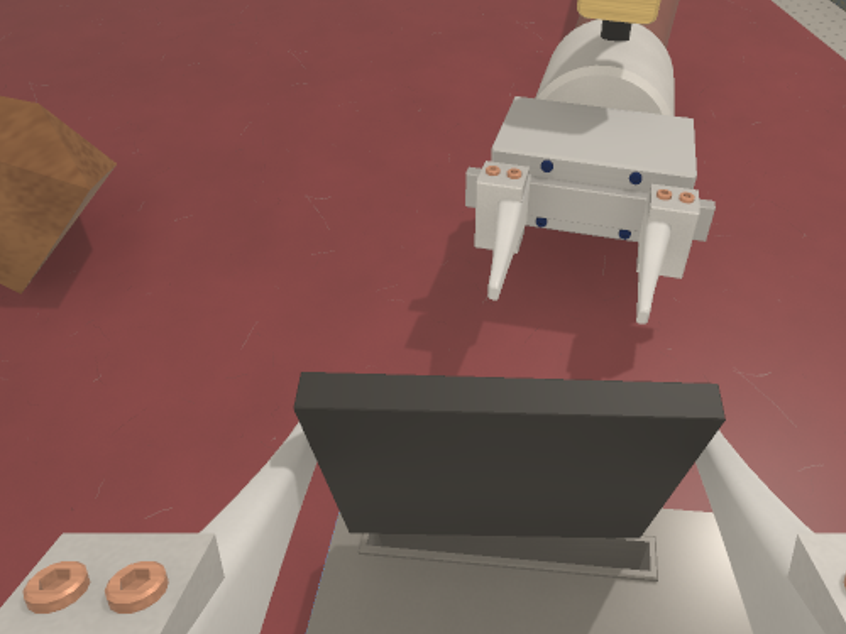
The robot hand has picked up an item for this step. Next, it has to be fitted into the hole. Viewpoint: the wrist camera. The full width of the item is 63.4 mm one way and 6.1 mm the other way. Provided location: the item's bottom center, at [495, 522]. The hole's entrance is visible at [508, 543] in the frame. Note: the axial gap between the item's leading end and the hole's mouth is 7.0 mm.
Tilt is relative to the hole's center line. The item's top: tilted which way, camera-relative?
Toward the camera.
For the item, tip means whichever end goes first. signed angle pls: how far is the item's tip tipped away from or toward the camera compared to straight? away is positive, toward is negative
+7°
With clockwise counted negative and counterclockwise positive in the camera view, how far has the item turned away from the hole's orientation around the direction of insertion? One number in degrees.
+5°
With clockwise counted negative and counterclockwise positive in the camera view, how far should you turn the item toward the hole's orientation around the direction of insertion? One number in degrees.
-5°
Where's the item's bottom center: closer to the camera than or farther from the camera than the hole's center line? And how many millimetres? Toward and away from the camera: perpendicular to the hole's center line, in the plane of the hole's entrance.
2 mm farther
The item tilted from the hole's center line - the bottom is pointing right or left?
Left
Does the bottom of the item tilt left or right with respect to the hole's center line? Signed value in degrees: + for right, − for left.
-3
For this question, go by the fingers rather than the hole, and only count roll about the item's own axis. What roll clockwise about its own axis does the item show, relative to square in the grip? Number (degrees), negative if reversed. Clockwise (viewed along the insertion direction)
0
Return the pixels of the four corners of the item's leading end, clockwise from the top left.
[353, 505], [636, 511], [639, 538], [349, 533]
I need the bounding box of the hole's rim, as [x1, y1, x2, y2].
[366, 517, 650, 571]
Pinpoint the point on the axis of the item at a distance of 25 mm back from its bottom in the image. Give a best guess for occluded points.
[501, 481]
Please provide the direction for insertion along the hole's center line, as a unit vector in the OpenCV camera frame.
[0.00, 0.68, 0.73]
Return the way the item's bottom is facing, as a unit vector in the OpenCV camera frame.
[-0.05, 0.59, 0.81]
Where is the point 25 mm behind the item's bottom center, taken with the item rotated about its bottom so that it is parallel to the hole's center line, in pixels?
[494, 466]
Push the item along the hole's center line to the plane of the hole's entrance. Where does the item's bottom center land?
[496, 535]
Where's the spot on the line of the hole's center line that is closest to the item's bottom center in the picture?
[508, 530]
